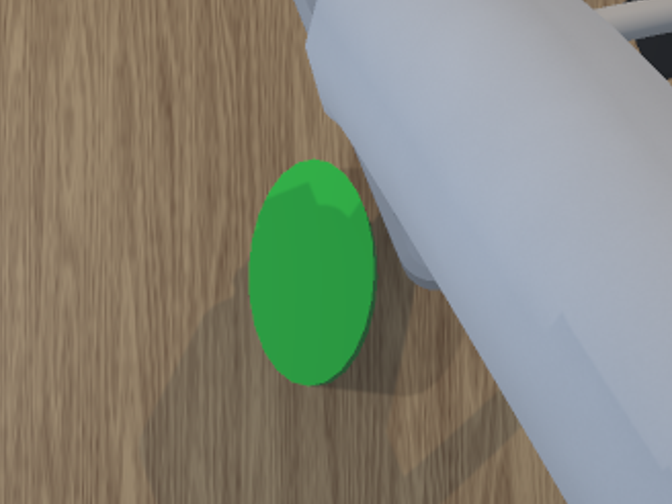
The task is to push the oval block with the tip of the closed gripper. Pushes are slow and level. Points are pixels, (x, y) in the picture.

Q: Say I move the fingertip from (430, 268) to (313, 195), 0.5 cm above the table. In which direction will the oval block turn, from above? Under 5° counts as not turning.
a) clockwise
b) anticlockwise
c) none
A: b
